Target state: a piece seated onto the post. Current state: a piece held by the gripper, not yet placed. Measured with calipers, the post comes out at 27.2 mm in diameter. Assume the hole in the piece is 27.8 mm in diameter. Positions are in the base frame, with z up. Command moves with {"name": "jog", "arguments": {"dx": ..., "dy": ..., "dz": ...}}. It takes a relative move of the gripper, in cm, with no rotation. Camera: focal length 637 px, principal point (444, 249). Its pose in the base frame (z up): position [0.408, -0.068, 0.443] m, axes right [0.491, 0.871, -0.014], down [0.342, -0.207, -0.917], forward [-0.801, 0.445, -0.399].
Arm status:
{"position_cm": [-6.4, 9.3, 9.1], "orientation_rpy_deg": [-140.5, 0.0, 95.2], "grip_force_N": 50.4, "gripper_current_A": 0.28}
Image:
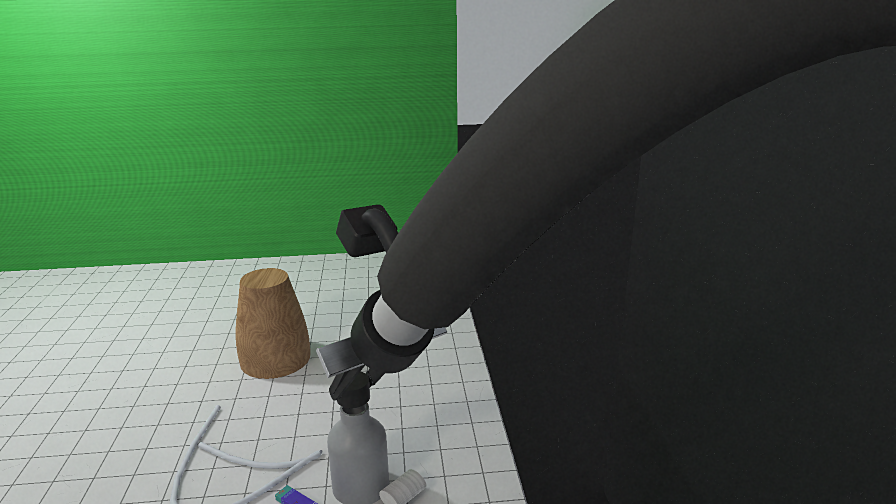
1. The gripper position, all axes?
[-6.4, 9.3, 9.1]
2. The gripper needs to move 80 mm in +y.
{"name": "jog", "arguments": {"dx": 0.0, "dy": 8.0, "dz": 0.0}}
